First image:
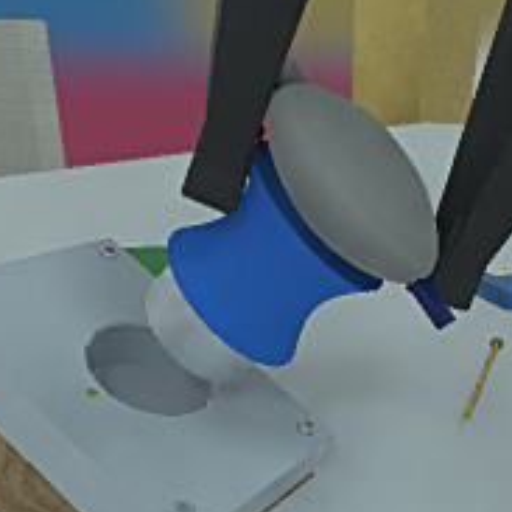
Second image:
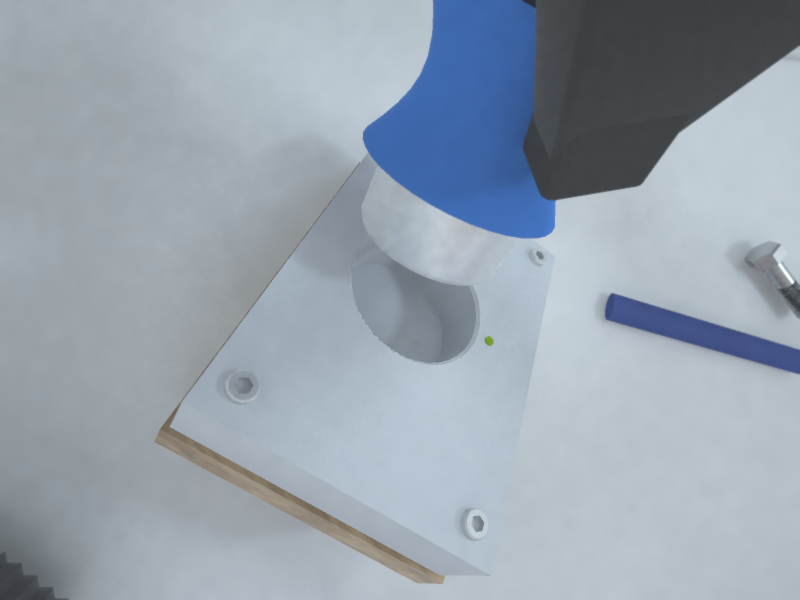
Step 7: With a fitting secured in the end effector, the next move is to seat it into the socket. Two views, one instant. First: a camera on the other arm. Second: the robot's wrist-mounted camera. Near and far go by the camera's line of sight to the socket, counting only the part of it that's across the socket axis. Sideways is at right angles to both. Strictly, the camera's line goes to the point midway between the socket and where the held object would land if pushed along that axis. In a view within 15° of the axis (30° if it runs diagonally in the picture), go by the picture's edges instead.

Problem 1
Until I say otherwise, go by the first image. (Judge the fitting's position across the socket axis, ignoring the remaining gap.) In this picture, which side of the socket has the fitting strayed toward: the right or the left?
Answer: It has strayed toward the right.
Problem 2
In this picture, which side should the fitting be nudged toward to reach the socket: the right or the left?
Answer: It should be nudged toward the left.
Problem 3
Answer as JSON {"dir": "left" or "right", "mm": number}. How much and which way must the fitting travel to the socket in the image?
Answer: {"dir": "left", "mm": 5.6}
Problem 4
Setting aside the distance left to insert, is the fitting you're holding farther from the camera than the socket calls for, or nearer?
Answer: Farther
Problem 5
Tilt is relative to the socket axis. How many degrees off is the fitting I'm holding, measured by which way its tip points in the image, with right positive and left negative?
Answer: -21°
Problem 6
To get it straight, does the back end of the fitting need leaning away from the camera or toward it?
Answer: Toward the camera
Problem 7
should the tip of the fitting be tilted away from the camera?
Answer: yes
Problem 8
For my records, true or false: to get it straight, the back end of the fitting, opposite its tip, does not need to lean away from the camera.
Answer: True
